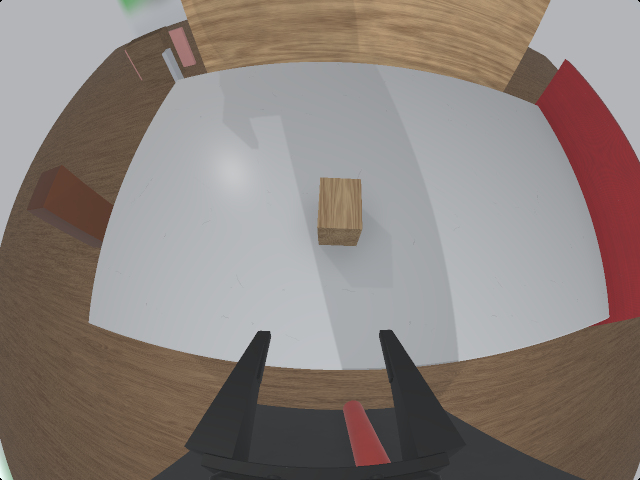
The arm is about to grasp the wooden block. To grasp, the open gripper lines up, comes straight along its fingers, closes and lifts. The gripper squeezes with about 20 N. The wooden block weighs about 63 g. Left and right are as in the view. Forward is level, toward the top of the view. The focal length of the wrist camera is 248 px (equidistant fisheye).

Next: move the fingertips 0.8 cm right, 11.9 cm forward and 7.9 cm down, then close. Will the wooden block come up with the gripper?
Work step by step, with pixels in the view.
Open fingertips: (301, 208) and (362, 208)
Their height above the table: 3.0 cm
Way in: clear.
The fingers overlap it by 2.6 cm from their tips.
Width at the pads: 4.1 cm
Once gripped, the pads press on it head-on.
Weight: about 63 g
Center of mass: (339, 213)
The pads can hold that.
Answer: Yes.

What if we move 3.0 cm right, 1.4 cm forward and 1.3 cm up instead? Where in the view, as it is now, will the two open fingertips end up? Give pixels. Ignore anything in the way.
(322, 308) and (434, 303)

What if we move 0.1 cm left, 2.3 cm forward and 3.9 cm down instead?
(281, 302) and (365, 301)
